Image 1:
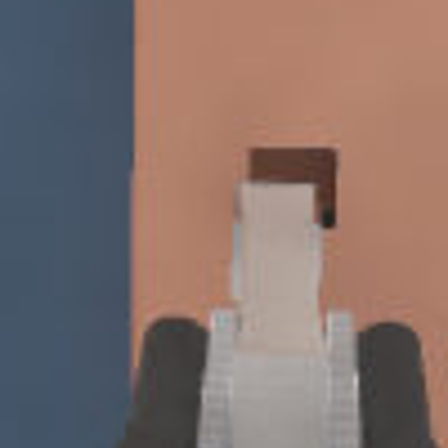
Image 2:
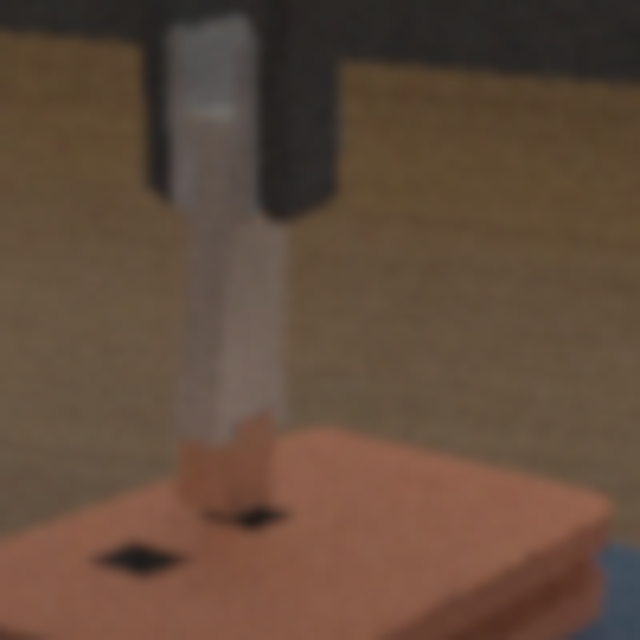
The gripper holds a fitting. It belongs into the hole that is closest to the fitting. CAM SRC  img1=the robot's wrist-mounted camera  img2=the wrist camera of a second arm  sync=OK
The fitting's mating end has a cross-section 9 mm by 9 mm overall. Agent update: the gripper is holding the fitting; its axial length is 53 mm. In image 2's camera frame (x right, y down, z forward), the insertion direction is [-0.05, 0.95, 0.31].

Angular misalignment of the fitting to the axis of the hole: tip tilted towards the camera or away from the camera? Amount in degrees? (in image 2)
0°
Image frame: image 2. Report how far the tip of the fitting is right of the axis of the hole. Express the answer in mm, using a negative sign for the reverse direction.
-3.2
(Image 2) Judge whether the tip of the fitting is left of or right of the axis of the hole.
left
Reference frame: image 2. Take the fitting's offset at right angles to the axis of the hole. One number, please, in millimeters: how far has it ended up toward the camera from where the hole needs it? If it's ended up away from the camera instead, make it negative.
+1.3 mm
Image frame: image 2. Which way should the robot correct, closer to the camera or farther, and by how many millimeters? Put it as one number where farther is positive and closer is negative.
+1.3 mm
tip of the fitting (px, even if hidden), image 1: x=275, y=218
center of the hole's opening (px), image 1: x=292, y=188
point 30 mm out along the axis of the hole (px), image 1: x=290, y=293
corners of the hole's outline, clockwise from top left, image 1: x=250, y=148, x=336, y=150, x=333, y=228, x=248, y=226
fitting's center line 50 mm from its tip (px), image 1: x=279, y=423
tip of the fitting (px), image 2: x=223, y=502
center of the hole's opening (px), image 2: x=246, y=515
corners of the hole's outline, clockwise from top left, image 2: x=197, y=516, x=239, y=498, x=296, y=514, x=254, y=532
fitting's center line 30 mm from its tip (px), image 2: x=236, y=284
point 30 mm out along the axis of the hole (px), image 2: x=254, y=298
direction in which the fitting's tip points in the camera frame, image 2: [-0.07, 0.95, 0.32]
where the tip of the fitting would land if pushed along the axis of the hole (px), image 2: x=223, y=517
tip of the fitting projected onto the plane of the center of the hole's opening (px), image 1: x=275, y=211
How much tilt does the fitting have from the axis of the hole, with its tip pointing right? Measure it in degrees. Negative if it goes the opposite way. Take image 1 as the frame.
-1
